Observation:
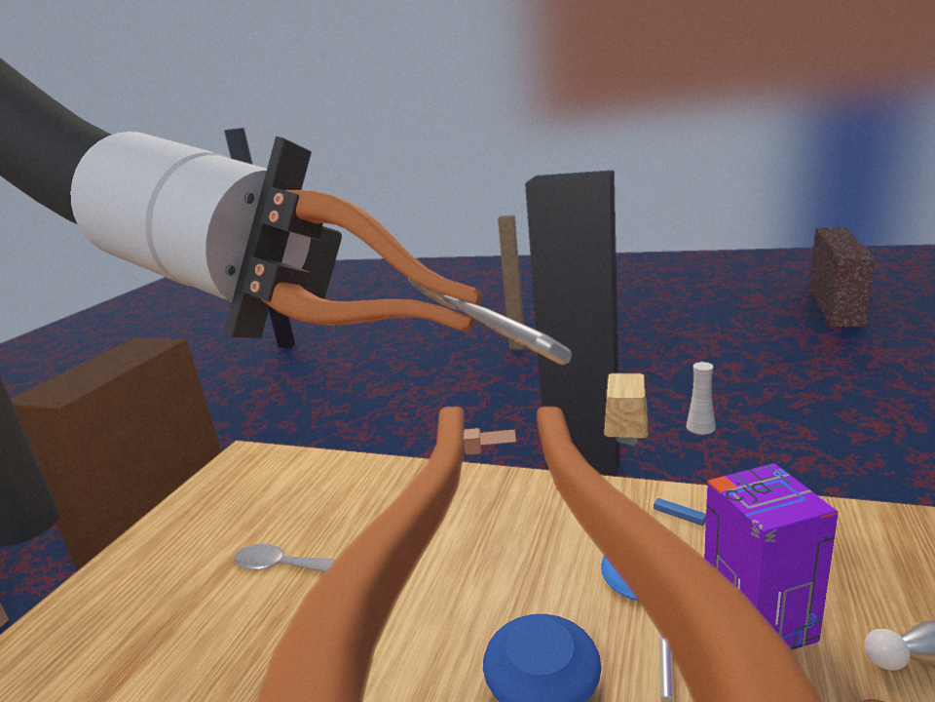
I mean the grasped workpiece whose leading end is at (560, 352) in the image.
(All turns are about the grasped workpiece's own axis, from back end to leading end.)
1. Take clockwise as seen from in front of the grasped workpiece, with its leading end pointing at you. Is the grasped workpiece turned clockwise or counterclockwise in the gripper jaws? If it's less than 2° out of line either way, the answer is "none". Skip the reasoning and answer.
Clockwise
